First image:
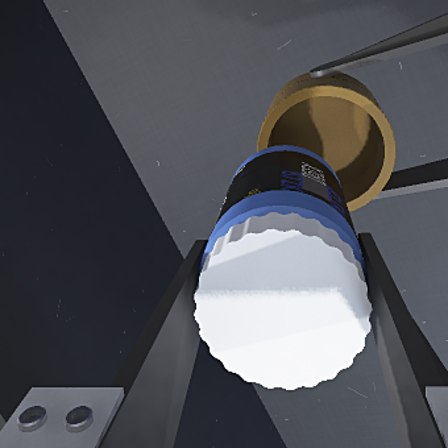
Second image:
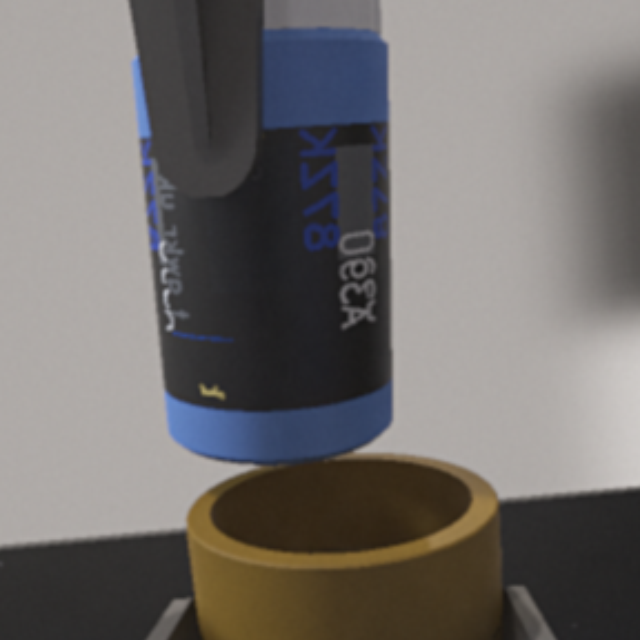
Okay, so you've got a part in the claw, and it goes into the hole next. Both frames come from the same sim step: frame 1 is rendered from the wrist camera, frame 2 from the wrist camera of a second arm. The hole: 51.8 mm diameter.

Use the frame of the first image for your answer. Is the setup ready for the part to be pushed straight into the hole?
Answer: No. Swing the part's rear end 2 deg to the left and 4 deg further from the camera, pivoting on its leading end. Shift the part 17 mm to the right and 19 mm nearer to the camera. Then push it straight in.
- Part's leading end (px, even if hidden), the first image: (285, 198)
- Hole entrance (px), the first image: (324, 152)
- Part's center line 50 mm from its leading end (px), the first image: (283, 247)
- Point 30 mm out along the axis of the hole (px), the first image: (326, 176)
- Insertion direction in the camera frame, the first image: [0.16, -0.26, 0.95]
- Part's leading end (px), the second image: (280, 427)
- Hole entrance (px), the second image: (338, 499)
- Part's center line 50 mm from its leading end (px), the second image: (267, 195)
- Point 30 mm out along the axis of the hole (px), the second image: (326, 350)
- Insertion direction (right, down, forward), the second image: [0.10, 0.96, 0.25]
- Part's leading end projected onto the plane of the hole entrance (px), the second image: (284, 467)
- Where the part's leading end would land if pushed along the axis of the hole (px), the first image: (286, 190)
